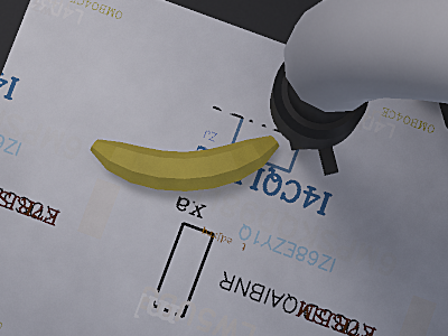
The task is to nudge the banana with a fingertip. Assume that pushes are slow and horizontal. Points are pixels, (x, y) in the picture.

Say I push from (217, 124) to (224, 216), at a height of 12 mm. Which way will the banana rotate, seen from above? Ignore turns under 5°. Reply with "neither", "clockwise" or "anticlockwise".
clockwise
